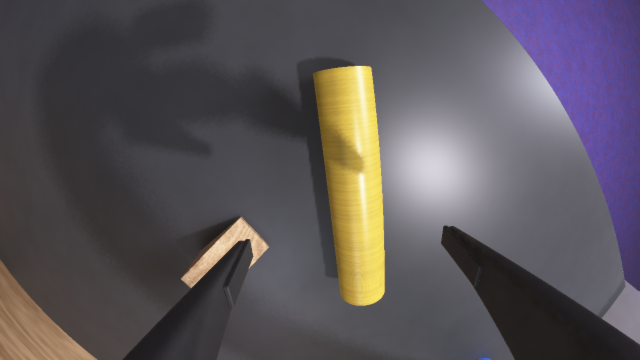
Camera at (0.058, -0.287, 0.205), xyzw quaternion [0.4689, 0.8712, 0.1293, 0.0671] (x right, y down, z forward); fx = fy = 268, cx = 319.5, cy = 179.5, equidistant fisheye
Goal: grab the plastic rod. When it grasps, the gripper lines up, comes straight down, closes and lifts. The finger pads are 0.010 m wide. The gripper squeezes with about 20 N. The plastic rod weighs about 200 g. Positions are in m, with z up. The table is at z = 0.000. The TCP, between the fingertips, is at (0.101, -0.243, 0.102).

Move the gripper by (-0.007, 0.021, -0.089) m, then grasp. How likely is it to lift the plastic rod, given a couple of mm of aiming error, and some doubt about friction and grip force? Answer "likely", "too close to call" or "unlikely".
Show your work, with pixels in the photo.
Open fingertips: (307, 193) and (419, 186)
Their height above the table: 0.013 m
Way in: clear.
The fingers overlap it by 0.026 m from their tips.
Width at the pads: 0.040 m
Once gripped, the pads press on it head-on.
Weight: about 200 g
Center of mass: (355, 196), 0.003 m horizontally from the middle of where it's gripped
The pads can hold that.
Answer: likely

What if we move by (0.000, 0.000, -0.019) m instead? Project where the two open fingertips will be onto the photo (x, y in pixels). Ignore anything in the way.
(259, 229) and (427, 218)

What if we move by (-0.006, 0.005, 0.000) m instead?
(268, 243) and (457, 229)
